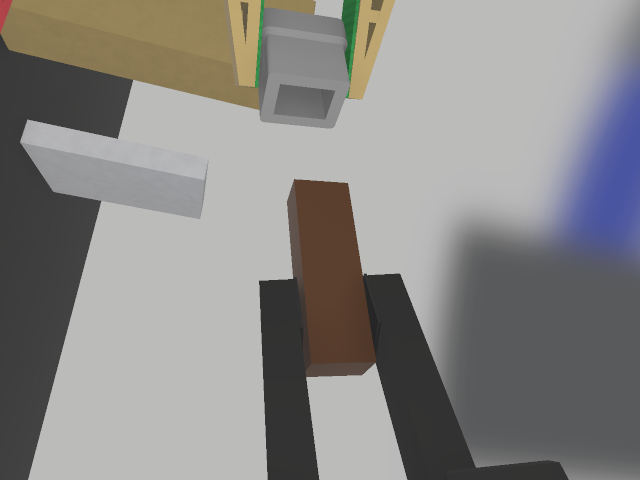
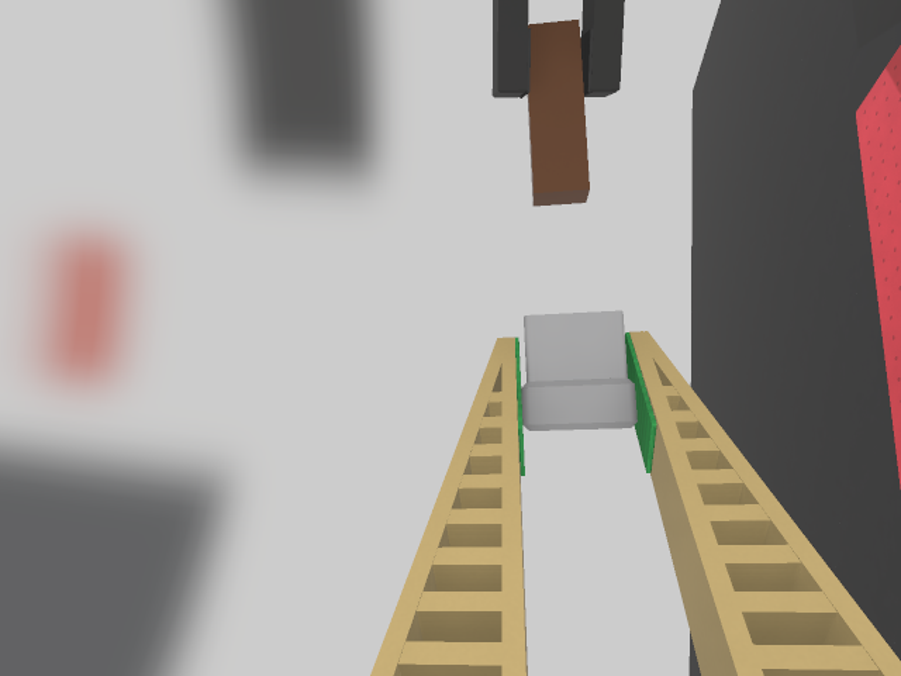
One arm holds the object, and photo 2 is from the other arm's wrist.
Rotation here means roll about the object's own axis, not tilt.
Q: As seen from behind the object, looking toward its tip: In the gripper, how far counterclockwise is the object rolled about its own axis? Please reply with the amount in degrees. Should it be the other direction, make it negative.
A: -9
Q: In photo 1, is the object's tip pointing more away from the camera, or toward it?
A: away
